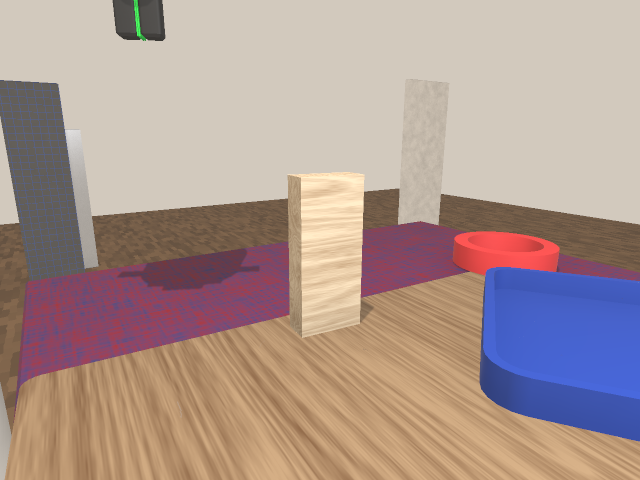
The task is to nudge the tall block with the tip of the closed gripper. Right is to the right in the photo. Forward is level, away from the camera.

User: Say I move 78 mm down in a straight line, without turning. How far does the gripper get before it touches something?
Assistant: All the way
